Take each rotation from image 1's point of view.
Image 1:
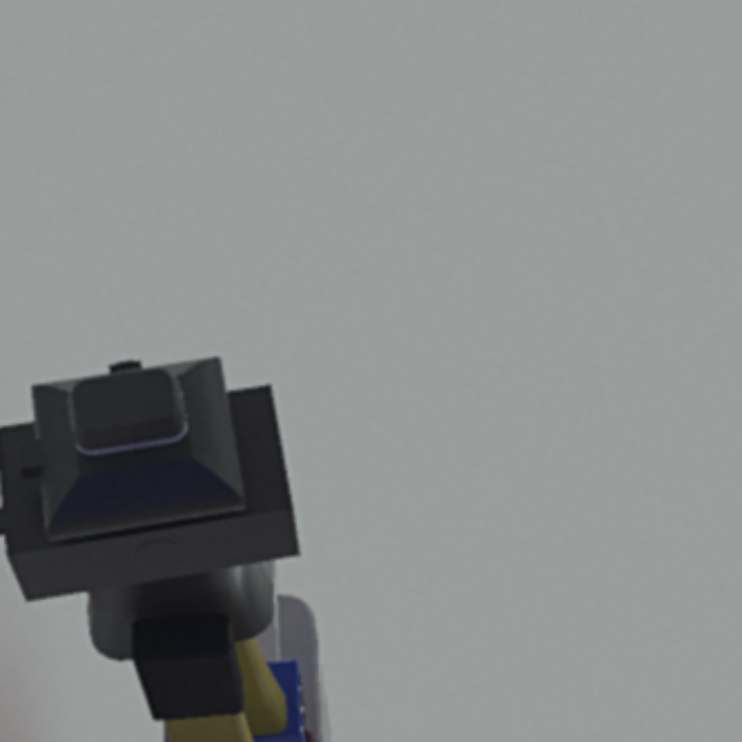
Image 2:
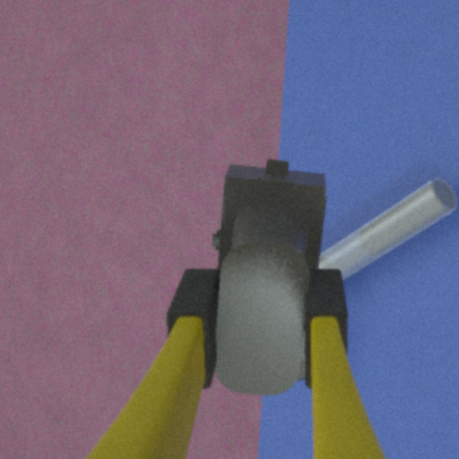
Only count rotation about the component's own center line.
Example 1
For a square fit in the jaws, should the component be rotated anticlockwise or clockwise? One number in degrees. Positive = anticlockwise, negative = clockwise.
-6

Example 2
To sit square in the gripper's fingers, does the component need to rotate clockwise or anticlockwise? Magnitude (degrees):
clockwise, 6°

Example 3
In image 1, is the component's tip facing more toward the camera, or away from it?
toward

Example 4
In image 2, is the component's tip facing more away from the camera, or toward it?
away
